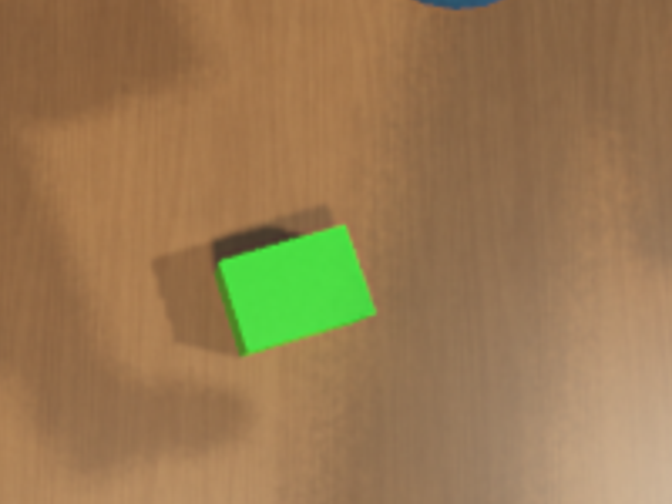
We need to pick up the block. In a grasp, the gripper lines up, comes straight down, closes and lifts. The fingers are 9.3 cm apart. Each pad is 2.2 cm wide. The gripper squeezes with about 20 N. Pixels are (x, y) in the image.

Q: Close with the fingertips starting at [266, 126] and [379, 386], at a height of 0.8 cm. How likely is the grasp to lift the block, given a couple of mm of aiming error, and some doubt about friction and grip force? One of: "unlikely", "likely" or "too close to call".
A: likely
